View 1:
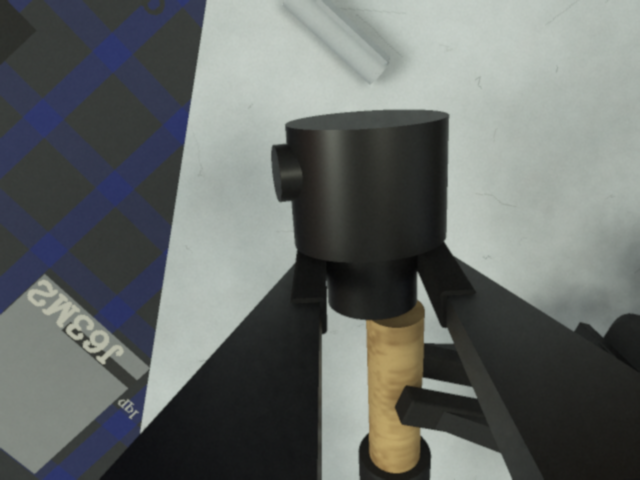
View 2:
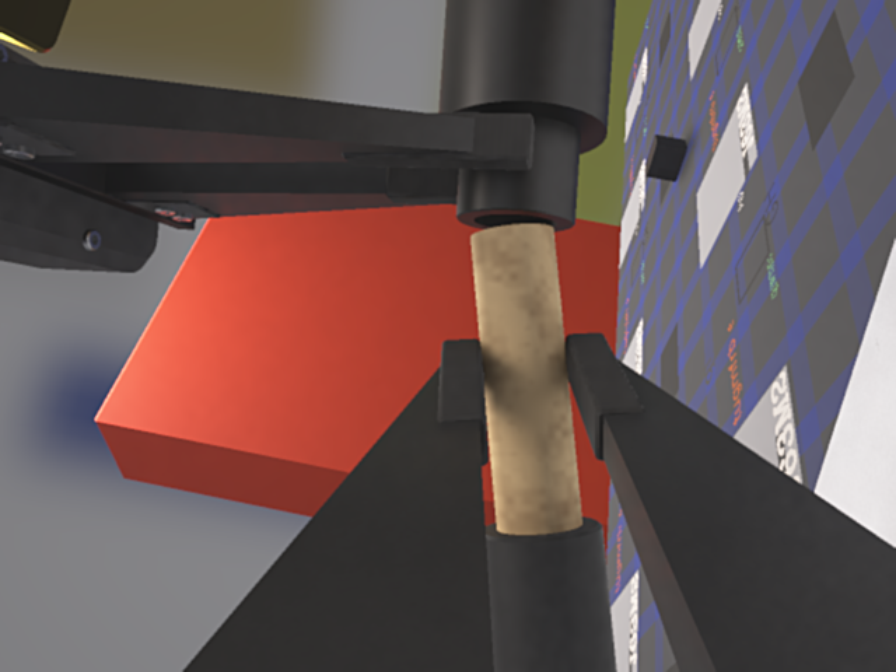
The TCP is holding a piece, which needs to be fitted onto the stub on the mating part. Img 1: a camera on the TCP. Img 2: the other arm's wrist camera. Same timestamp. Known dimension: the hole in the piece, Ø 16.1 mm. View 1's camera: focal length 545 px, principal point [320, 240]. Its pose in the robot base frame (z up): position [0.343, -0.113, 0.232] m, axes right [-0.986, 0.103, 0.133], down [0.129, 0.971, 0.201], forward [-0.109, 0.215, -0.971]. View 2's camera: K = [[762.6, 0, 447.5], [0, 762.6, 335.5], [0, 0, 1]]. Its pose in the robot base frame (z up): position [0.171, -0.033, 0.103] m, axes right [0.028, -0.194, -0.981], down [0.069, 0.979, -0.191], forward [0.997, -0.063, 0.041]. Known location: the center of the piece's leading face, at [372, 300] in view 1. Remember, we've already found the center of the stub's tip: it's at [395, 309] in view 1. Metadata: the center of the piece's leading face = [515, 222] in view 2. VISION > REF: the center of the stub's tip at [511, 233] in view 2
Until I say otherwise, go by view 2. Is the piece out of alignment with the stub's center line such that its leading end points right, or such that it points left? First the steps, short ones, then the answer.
Leading end at [515, 222]
30 mm back along its center line: [525, 69]
If it were straight, that would be at [500, 72]
The difference has a component of 24.6 px right
At about 5.16 px/mm, that's 24.6 / 5.16 = 4.8 mm
Its rear end leans asin(4.8 / 30) = 9° that way, so its leading end points left
Answer: left

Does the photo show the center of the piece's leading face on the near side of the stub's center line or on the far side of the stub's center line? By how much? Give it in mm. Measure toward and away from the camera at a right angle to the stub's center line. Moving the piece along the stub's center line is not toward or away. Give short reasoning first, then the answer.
View 2: leading end at [515, 222], stub at [511, 233]
View 1: leading end at [372, 300], stub at [395, 309]
Let g be the gap along the axis, d the offset away from view 2's camera, and s the offset to the right in view 2
s ≈ 0.8 mm
In view 2 it looks 2.0 mm out along the axis: 0.98 g - 0.2 d = 2.0
In view 1 it looks -5.9 mm across the axis (right is positive): -0.98 d - 0.2 s = -5.9
Solving: g = 3.2 mm, d = 5.9 mm
Answer: 5.9 mm to the far side

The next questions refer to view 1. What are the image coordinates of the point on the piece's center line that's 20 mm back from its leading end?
[370, 226]

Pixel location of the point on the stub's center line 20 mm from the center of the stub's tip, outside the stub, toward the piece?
[395, 242]

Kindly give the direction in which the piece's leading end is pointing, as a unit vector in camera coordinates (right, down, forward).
[0.06, 0.94, 0.33]

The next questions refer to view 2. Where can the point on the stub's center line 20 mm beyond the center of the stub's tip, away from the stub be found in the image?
[501, 128]

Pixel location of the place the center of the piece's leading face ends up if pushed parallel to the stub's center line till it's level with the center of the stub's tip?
[516, 239]

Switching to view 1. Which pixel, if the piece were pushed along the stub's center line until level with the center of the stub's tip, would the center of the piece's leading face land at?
[372, 310]
